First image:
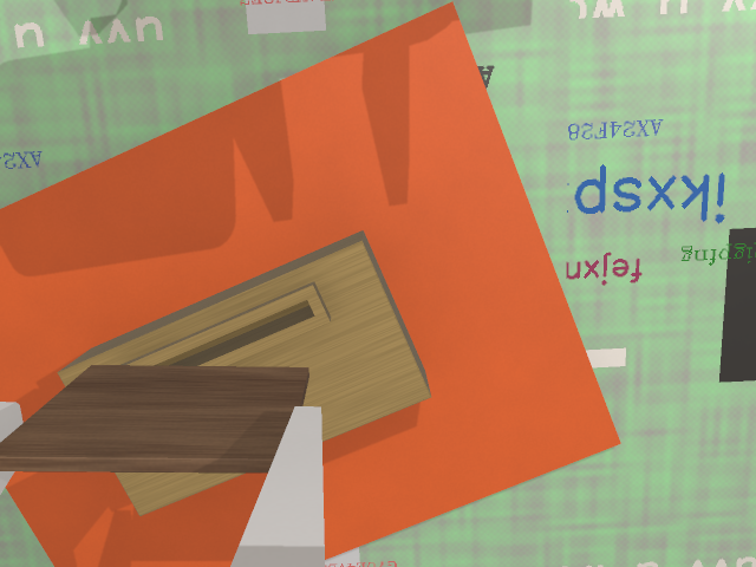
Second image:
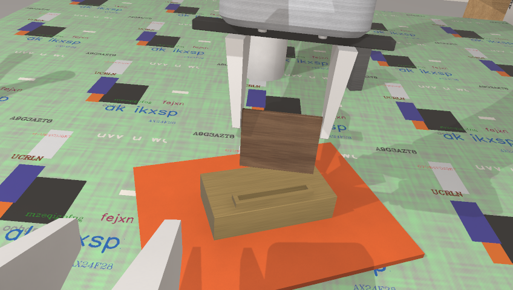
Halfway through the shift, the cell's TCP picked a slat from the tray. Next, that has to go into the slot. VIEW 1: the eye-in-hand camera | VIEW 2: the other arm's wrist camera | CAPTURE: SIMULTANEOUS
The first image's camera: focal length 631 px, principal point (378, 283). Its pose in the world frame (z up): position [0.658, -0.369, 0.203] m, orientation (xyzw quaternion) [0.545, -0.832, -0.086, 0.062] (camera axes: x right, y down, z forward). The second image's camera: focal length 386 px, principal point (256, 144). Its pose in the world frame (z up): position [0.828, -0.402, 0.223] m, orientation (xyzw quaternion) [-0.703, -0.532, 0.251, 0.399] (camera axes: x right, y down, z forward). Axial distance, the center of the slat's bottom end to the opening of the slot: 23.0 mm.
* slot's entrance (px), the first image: (221, 346)
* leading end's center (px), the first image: (201, 371)
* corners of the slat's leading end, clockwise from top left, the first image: (91, 364), (309, 367), (309, 377), (92, 375)
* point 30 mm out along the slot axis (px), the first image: (192, 385)
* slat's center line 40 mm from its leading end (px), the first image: (147, 450)
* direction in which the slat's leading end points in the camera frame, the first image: [-0.02, -0.23, 0.97]
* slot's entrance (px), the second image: (273, 192)
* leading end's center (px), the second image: (276, 168)
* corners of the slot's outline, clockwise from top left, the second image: (237, 195), (305, 184), (308, 189), (239, 200)
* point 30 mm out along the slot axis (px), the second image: (277, 160)
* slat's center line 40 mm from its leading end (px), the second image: (281, 120)
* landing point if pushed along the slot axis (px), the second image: (273, 193)
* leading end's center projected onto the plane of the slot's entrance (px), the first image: (222, 342)
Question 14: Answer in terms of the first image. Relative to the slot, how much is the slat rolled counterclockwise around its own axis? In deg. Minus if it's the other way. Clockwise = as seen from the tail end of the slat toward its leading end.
-25
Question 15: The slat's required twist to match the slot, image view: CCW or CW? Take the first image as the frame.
CCW
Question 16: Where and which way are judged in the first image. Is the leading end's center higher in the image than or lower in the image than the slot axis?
higher
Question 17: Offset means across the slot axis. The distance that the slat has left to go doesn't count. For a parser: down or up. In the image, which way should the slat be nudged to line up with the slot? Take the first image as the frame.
down
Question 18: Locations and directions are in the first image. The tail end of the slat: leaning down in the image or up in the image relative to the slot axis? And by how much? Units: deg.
down, 1 degree
